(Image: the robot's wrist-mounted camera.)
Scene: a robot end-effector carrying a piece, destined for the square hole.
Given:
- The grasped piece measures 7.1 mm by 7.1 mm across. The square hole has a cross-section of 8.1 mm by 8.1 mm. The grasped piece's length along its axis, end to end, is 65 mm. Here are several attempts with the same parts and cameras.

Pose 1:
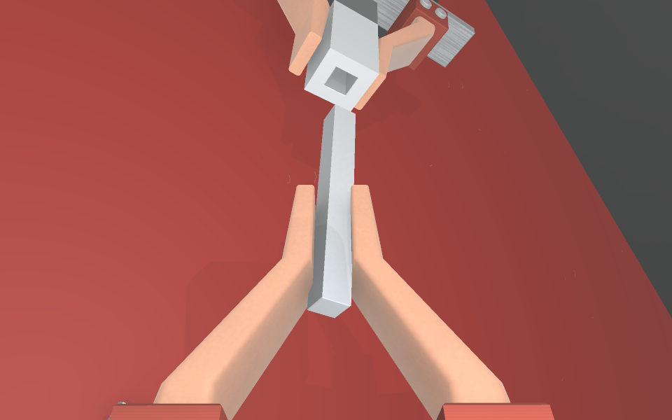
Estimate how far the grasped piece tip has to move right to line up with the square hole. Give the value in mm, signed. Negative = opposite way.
-0.2
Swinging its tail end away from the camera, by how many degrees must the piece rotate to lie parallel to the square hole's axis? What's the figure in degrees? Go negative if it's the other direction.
0
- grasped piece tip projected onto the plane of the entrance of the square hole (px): [341, 82]
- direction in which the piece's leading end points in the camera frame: [0.04, -0.78, 0.63]

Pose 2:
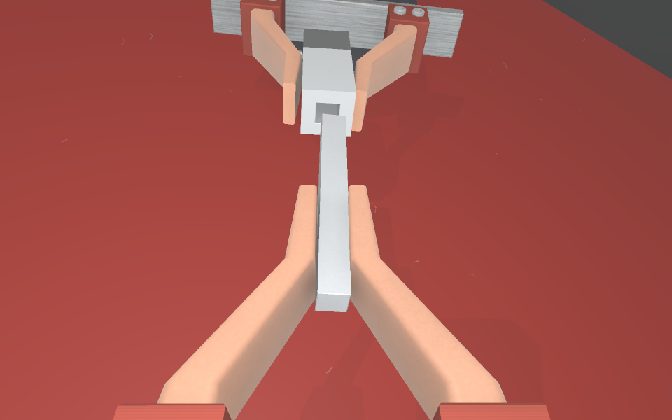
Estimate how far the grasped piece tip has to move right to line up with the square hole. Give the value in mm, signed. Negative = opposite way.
-1.6
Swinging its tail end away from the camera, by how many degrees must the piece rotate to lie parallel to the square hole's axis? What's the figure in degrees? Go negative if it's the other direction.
-1
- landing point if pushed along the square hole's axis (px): [331, 95]
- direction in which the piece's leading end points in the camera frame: [0.00, -0.72, 0.69]

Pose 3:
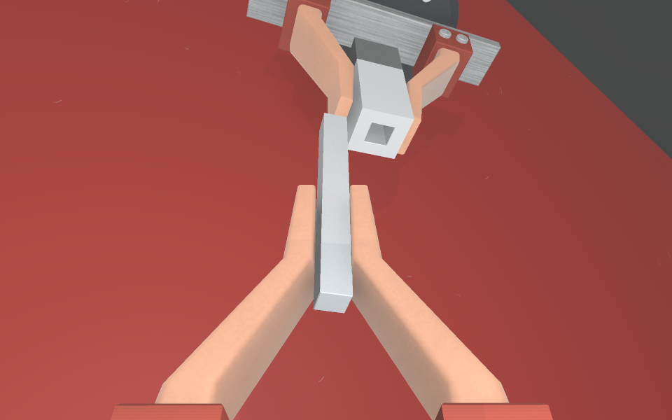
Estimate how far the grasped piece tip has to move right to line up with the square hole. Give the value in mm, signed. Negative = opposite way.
14.7
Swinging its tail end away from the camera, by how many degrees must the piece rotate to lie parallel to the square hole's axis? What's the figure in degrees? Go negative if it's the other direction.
2
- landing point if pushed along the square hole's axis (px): [332, 108]
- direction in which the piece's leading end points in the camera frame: [0.00, -0.72, 0.69]

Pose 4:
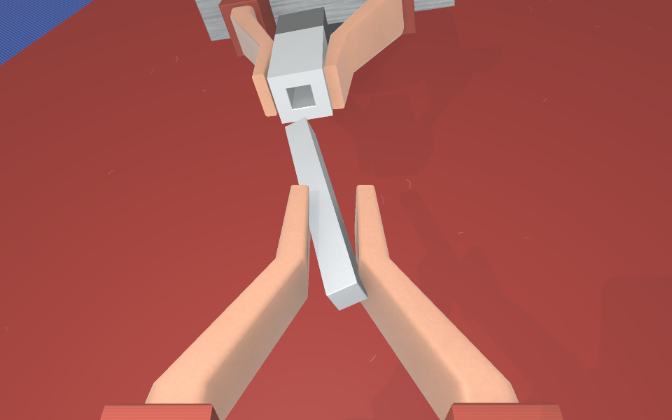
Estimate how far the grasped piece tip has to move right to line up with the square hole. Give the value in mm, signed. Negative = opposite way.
-0.5
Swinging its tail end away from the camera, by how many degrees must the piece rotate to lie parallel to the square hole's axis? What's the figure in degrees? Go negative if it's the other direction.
4
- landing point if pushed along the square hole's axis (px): [302, 101]
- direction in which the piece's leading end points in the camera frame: [-0.21, -0.68, 0.71]

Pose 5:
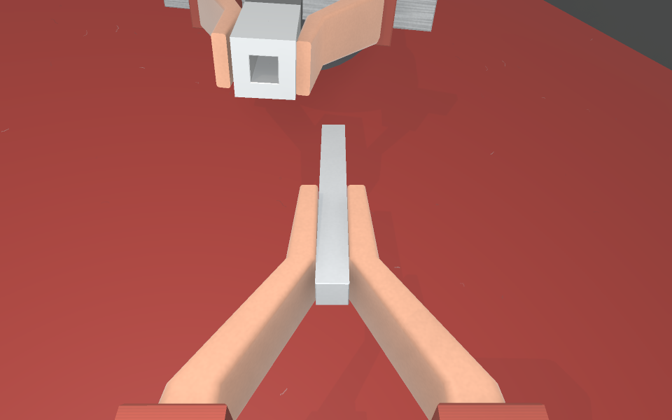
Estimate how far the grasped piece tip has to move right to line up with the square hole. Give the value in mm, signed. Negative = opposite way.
-22.6
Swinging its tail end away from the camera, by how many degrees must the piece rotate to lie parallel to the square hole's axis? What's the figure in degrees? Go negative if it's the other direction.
1
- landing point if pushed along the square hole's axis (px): [333, 132]
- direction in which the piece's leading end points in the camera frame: [0.00, -0.65, 0.76]

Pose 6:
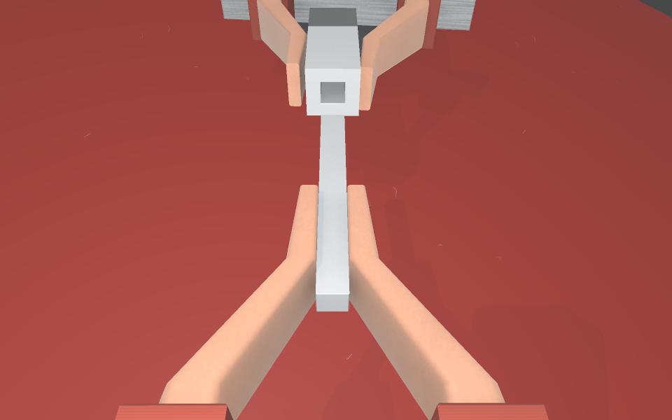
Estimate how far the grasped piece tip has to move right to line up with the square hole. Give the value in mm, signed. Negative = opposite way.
0.0
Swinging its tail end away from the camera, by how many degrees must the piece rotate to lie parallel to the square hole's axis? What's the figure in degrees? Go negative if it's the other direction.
0
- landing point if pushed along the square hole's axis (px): [332, 93]
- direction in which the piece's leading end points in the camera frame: [0.00, -0.72, 0.69]

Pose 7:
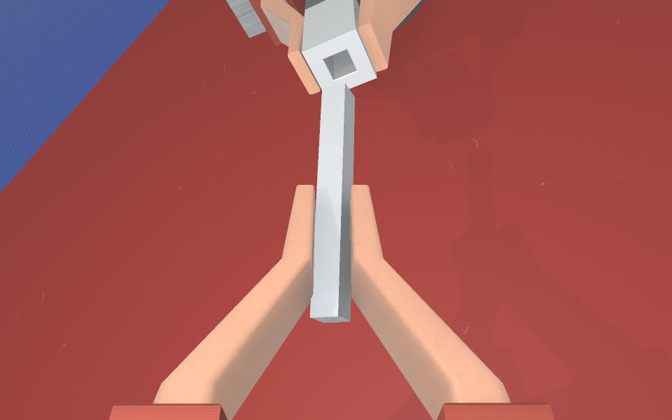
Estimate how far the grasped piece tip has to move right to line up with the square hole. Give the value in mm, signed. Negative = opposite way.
0.7
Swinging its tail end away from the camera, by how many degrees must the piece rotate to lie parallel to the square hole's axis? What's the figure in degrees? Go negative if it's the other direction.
-20
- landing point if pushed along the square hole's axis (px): [337, 60]
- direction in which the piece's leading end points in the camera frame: [0.03, -0.92, 0.39]

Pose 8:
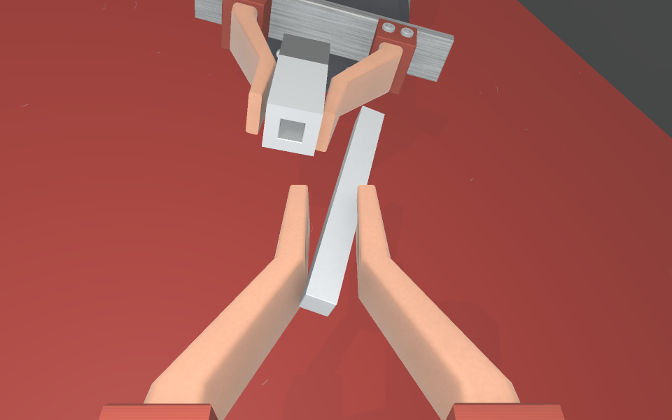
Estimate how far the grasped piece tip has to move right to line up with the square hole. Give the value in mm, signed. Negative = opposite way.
-24.4
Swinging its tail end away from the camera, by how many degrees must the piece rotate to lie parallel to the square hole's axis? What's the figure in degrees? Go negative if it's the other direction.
-5
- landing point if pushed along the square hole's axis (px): [369, 106]
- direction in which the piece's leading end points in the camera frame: [0.22, -0.76, 0.61]
